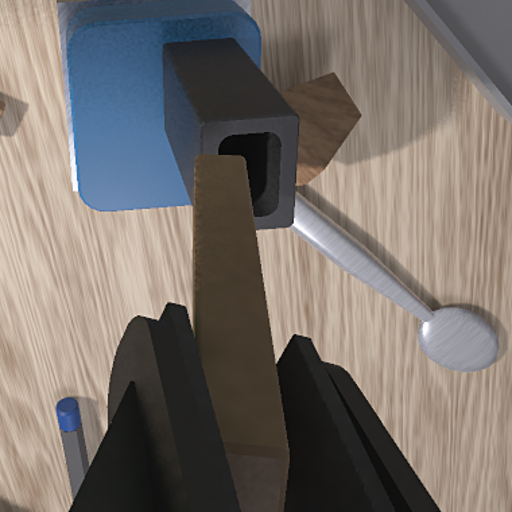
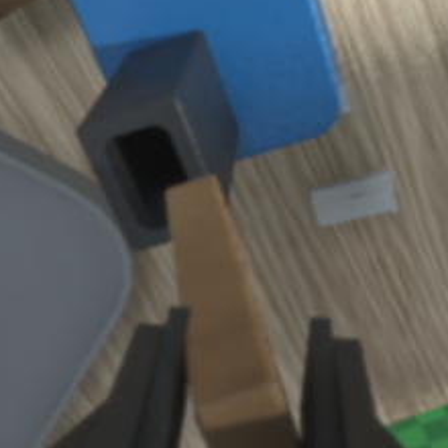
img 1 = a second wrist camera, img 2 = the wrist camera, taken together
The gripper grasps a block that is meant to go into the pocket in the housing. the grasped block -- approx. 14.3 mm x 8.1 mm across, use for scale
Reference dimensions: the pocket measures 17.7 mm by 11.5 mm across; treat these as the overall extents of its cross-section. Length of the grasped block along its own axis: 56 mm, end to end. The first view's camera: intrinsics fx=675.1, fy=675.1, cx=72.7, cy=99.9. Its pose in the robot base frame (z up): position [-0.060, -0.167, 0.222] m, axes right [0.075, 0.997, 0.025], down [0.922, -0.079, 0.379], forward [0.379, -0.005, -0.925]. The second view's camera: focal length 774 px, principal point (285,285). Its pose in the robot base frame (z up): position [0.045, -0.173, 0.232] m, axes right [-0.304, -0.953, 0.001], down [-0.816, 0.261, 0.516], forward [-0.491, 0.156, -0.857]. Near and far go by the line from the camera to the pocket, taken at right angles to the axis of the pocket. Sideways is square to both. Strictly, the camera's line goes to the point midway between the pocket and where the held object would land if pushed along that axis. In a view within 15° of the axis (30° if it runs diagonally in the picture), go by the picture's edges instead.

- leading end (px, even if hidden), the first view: (218,191)
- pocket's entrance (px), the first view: (249,176)
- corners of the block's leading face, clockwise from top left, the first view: (198,155), (241,157), (236,226), (195,223)
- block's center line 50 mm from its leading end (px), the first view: (235,449)
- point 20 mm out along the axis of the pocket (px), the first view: (282,237)
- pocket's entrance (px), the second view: (153,179)
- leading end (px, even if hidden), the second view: (204,222)
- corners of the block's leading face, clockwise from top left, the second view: (168,191), (211,177), (237,250), (196,264)
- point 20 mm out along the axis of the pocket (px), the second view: (133,234)
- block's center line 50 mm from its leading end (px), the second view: (248,418)
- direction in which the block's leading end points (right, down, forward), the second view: [-0.18, -0.46, 0.87]
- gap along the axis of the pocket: 12 mm
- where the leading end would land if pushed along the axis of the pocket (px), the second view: (210,189)
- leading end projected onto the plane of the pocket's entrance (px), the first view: (203,157)
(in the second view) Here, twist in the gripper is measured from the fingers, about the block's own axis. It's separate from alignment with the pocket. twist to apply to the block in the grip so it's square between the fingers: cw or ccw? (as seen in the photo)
cw
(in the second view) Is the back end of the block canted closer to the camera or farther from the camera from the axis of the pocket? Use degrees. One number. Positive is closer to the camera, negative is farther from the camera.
+6
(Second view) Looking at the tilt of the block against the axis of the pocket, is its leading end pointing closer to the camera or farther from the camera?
farther
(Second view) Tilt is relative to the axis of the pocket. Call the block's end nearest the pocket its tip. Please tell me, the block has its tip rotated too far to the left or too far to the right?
Too far to the left.
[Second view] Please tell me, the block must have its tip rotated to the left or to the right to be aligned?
To the right.
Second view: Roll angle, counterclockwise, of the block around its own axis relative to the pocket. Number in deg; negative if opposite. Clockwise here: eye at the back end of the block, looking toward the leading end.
-2
